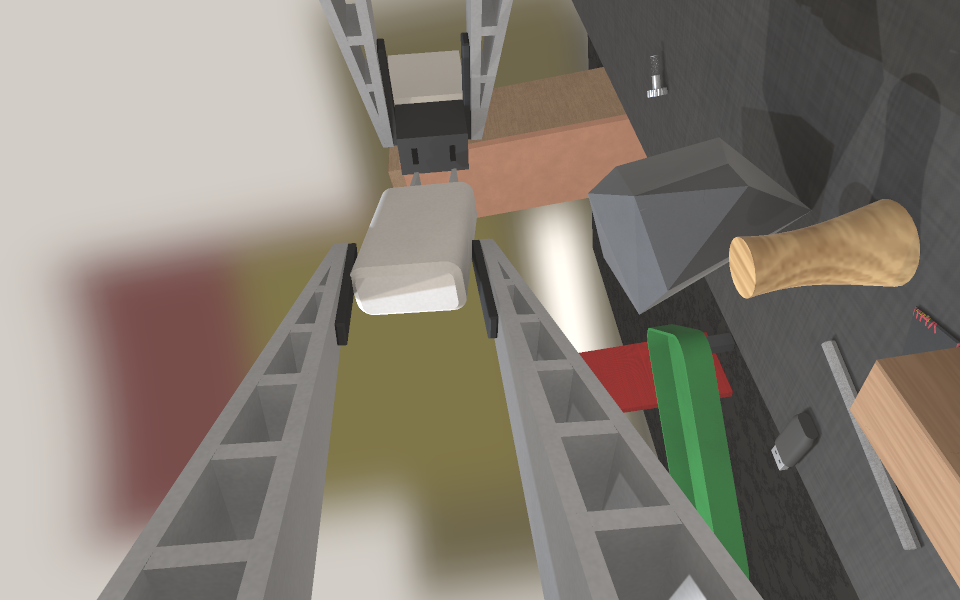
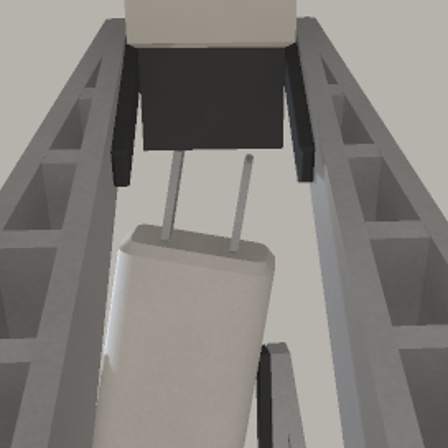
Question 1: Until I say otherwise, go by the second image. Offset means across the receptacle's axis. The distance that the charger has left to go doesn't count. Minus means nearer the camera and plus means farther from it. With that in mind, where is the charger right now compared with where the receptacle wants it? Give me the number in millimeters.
+4.2 mm

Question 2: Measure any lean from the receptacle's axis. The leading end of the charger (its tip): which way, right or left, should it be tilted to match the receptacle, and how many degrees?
Left, 10°

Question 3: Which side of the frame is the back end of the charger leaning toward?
Left

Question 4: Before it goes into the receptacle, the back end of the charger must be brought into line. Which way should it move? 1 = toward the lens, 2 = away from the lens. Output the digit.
2

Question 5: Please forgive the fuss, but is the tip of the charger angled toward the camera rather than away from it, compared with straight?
No
